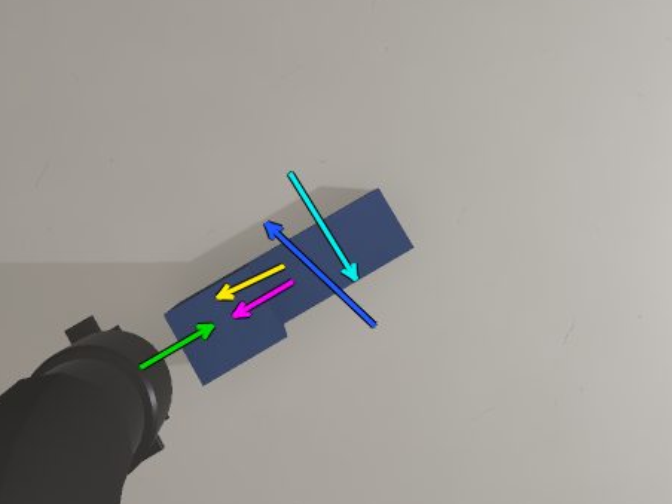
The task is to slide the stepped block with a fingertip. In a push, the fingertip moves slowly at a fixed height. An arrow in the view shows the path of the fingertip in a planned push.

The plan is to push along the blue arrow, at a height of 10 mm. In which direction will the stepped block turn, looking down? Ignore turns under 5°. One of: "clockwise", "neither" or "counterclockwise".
counterclockwise
